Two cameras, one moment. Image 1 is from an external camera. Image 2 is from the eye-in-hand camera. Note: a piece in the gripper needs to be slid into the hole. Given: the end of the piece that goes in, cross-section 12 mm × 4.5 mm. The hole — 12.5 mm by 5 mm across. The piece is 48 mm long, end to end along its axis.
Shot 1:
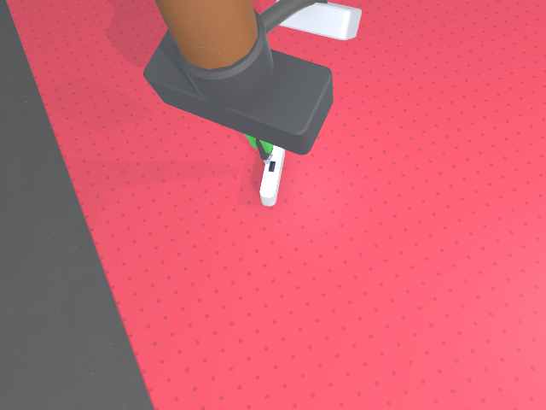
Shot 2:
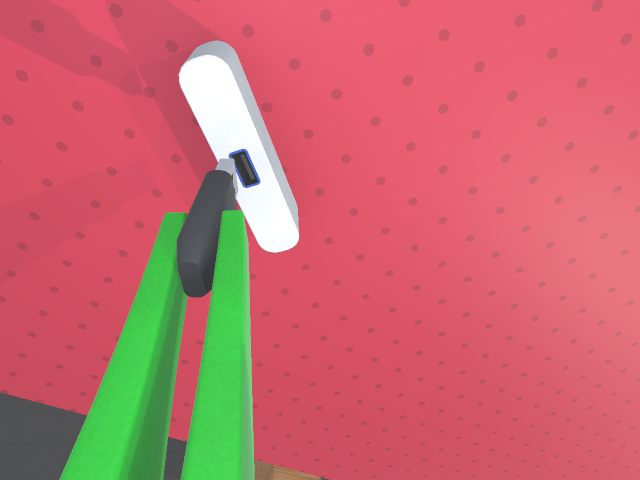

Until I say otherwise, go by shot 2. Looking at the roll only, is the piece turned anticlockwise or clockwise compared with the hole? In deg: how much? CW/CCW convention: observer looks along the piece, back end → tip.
17° clockwise

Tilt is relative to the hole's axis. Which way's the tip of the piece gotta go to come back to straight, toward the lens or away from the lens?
Away

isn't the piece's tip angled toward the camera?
yes

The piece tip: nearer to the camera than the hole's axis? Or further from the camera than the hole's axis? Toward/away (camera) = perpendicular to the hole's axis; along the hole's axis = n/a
Nearer

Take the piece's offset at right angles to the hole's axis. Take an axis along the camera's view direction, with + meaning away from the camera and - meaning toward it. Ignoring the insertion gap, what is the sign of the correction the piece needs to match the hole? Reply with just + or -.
+

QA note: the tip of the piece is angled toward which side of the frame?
Right

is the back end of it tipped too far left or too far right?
left

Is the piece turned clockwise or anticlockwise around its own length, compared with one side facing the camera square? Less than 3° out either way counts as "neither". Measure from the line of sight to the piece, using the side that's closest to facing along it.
Anticlockwise

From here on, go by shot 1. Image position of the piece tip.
(269, 159)

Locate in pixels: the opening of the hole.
(272, 166)

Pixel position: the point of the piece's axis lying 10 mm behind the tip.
(267, 154)

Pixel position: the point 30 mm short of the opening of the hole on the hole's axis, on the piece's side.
(270, 150)

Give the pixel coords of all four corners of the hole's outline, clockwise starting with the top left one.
(270, 161), (275, 161), (273, 171), (268, 171)

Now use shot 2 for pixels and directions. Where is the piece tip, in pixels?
(229, 174)

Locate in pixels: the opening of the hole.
(245, 168)

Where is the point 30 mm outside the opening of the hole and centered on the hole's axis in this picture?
(237, 217)

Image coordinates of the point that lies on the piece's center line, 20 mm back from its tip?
(216, 211)

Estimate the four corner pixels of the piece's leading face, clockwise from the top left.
(219, 158), (234, 158), (238, 190), (224, 190)

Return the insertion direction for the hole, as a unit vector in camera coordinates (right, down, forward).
[-0.07, -0.58, 0.81]

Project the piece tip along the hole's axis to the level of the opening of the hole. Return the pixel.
(231, 163)

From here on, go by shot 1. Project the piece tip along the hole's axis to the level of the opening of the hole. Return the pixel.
(269, 163)
